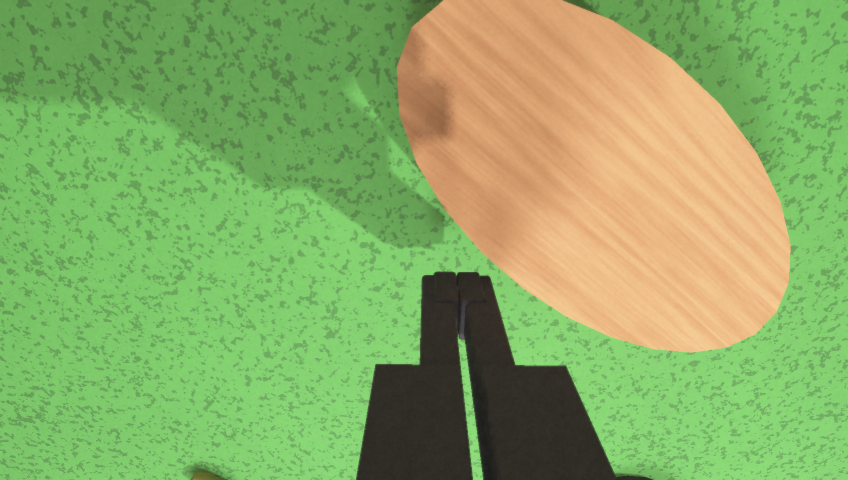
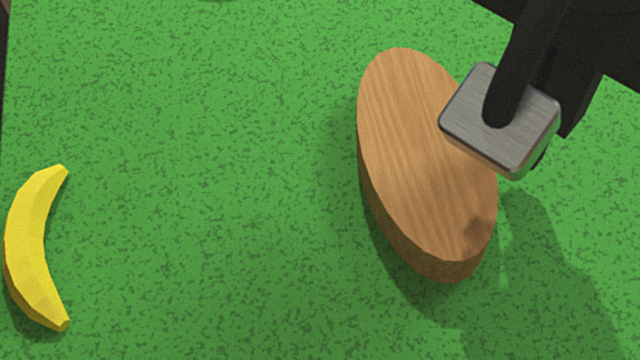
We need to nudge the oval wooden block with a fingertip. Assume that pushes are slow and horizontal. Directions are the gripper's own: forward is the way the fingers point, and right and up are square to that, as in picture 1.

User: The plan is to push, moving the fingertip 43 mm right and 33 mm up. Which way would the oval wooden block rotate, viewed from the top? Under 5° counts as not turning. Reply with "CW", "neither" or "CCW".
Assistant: neither

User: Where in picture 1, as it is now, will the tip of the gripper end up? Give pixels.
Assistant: (583, 210)

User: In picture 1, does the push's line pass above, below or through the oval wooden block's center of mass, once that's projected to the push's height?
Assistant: Through it

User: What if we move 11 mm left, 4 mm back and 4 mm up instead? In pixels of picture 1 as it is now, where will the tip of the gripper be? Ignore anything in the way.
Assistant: (426, 287)

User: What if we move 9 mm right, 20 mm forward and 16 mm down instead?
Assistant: (470, 296)

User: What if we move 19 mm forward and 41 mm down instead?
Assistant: (449, 343)

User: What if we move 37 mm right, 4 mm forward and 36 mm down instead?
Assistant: (538, 358)

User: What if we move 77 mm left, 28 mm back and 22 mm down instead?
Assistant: (233, 387)

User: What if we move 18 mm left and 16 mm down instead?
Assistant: (409, 325)
